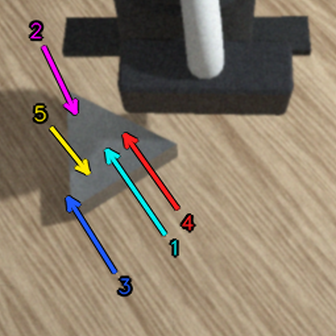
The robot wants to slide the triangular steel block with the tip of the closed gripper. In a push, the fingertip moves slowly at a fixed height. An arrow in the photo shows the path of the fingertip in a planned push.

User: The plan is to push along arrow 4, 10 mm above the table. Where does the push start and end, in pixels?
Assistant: From [177, 208] to [125, 135]

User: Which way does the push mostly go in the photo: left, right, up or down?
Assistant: up

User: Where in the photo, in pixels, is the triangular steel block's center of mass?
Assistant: [106, 151]

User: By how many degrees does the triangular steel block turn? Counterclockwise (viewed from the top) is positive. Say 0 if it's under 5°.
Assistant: 40
